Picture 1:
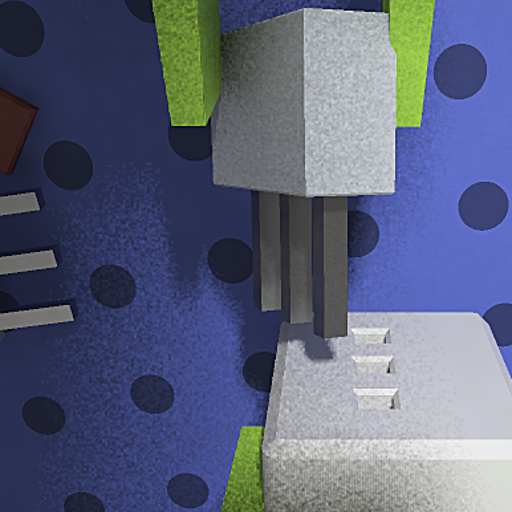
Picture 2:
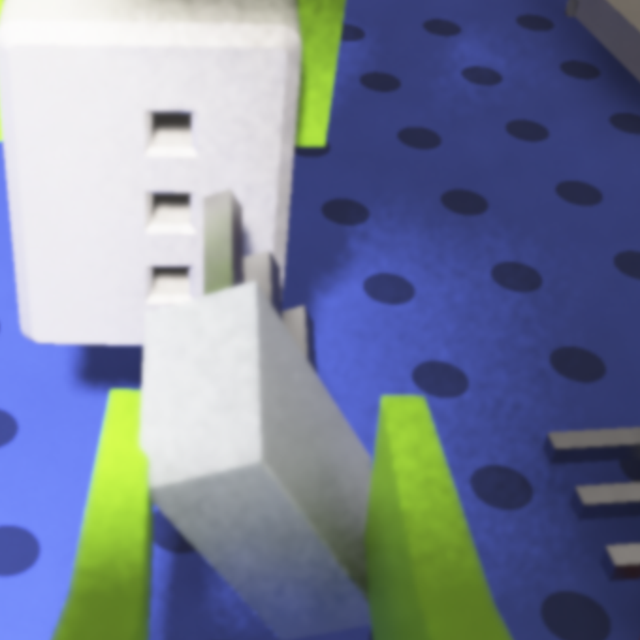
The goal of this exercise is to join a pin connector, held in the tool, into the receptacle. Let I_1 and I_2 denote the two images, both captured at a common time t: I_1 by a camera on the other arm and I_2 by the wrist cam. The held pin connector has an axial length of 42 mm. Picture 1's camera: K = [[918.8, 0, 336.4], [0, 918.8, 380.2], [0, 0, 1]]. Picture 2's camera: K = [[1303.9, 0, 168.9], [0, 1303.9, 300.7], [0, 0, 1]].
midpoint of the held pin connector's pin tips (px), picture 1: x=296, y=320
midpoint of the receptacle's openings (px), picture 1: x=373, y=364
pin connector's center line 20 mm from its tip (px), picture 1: x=295, y=187
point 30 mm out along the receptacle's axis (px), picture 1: x=376, y=167
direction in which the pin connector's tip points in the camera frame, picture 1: [0.00, 0.97, 0.25]
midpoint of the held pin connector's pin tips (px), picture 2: x=261, y=262
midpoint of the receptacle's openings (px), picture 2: x=170, y=212
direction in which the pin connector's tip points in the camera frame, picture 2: [0.02, -0.77, 0.64]
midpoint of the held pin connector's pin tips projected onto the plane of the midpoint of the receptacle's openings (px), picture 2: x=260, y=234
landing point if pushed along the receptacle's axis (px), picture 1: x=297, y=356

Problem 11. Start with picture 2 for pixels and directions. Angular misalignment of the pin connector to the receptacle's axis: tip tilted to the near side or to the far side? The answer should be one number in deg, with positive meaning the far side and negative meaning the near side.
-10

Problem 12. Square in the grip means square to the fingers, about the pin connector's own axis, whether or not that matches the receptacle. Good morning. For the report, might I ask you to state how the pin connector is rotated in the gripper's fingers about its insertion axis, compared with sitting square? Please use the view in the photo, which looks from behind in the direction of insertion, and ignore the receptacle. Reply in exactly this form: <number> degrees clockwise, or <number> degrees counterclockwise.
26 degrees counterclockwise

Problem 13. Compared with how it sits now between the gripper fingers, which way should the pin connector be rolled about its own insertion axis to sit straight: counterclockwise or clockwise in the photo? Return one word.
clockwise

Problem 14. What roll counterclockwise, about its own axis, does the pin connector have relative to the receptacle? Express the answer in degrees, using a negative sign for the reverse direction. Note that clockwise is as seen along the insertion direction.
26

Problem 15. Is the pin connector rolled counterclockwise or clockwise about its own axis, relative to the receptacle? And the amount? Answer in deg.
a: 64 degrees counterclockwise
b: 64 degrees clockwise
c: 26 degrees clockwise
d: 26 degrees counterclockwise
d

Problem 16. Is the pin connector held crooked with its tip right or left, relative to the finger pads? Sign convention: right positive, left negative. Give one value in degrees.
0

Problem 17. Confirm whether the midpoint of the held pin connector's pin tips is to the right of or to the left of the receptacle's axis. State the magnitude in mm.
right, 11.5 mm

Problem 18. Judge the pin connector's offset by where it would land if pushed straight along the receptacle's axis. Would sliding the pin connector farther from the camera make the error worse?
Yes

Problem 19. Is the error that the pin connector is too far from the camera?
Yes

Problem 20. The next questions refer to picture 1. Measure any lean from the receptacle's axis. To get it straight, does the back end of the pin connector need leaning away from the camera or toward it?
Toward the camera

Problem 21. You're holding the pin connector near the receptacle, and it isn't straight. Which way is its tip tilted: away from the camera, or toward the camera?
toward
